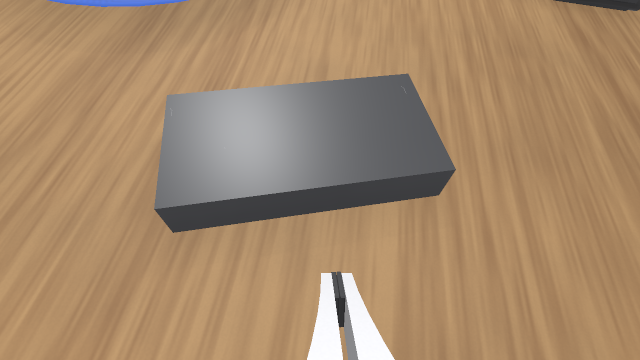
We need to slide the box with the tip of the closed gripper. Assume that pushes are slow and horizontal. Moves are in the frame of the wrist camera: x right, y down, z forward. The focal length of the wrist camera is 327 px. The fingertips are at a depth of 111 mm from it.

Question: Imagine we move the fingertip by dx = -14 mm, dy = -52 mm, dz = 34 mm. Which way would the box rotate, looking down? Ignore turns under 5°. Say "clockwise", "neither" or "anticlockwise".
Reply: neither

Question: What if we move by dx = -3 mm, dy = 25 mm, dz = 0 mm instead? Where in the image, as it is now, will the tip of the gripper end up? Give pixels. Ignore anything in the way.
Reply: (327, 359)
